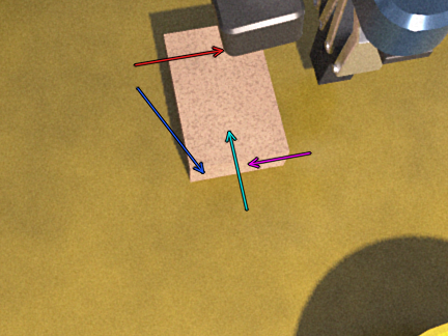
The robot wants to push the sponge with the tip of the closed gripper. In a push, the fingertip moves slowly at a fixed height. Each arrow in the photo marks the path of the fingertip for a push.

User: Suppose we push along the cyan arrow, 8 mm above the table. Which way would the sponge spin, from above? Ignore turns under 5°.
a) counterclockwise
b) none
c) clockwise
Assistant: b

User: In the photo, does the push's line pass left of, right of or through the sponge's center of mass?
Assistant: Through it

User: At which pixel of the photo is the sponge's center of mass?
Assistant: (223, 99)

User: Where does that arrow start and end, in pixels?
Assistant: From (246, 209) to (229, 132)
